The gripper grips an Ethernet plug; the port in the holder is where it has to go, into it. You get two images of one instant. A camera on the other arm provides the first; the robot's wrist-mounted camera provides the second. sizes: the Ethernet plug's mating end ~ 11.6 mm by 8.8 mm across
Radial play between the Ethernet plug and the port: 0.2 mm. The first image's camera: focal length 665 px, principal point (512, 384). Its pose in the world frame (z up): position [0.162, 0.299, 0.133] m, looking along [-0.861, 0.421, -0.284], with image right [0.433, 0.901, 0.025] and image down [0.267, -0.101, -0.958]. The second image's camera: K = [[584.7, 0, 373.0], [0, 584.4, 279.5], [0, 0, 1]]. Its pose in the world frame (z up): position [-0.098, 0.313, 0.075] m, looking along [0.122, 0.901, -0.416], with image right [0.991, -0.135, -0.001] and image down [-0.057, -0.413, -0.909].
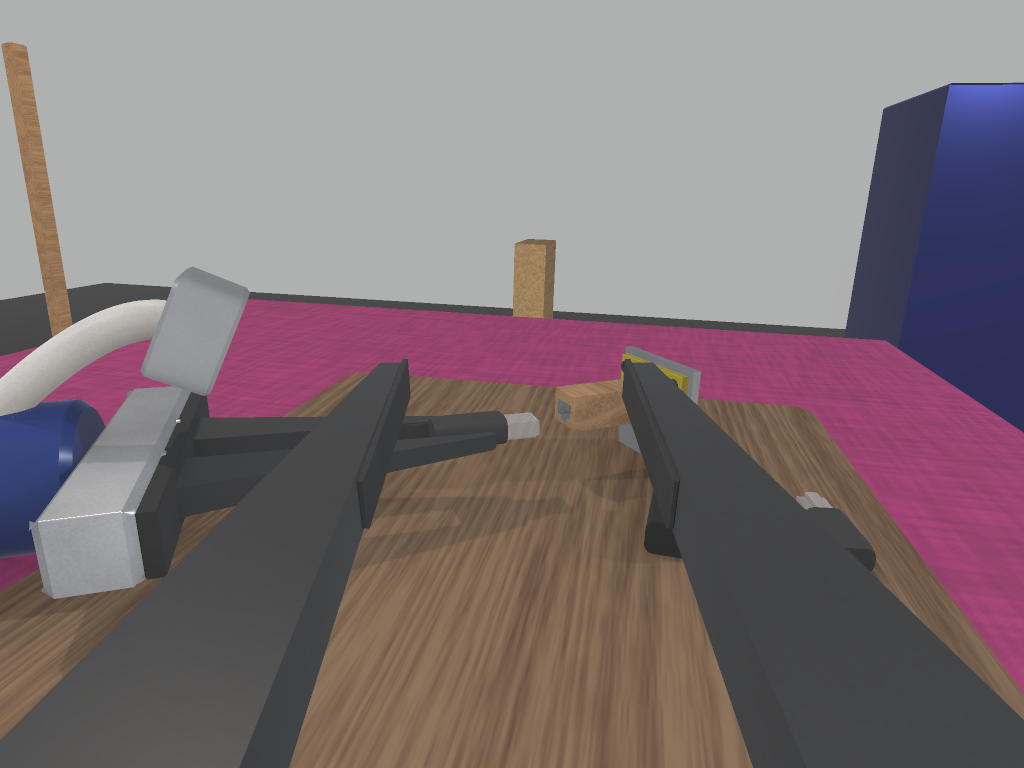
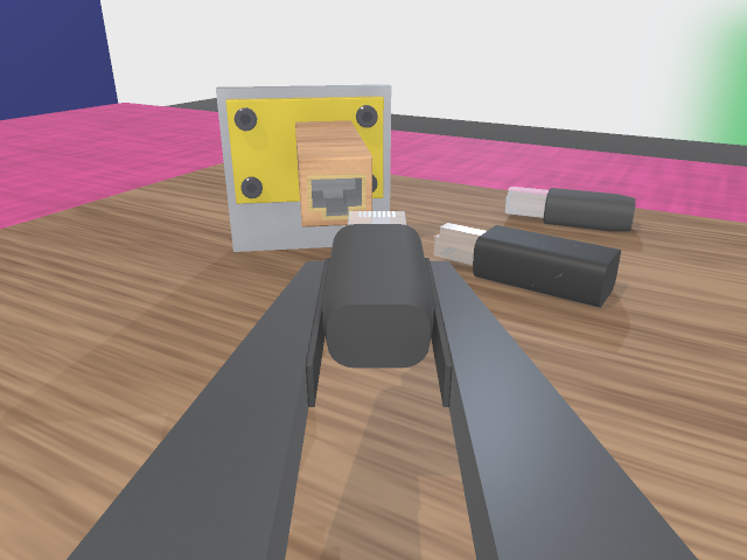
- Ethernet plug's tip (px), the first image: (535, 423)
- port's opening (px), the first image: (564, 409)
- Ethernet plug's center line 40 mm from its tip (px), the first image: (446, 432)
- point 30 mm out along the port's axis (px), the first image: (505, 417)
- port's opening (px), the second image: (336, 193)
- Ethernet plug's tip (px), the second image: (376, 225)
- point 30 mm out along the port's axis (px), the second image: (349, 236)
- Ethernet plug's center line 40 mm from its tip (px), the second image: (378, 316)
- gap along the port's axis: 18.6 mm
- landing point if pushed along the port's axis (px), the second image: (365, 200)
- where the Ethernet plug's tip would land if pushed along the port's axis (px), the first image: (571, 418)

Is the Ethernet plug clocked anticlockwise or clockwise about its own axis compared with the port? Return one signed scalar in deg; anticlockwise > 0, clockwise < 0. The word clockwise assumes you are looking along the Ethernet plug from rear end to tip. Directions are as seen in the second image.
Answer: 0

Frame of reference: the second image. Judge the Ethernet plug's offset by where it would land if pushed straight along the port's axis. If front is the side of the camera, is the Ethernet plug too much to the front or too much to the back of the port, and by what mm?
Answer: Too much to the back, 4.2 mm.

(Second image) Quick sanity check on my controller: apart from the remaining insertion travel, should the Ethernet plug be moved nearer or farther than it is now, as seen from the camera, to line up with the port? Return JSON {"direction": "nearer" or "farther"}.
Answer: {"direction": "nearer"}

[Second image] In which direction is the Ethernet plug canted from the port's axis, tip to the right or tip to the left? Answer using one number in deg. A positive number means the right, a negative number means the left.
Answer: 8

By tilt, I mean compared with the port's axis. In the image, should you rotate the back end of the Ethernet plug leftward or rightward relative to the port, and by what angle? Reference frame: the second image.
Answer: Rightward, 8°

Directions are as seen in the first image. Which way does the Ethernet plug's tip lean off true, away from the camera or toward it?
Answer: Toward

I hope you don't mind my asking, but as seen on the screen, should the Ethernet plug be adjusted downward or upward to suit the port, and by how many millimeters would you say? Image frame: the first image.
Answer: Upward, 4.5 mm

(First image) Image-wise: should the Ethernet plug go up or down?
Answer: Up

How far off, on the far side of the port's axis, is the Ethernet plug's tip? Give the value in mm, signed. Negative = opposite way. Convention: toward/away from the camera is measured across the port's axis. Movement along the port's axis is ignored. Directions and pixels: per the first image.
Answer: -5.7
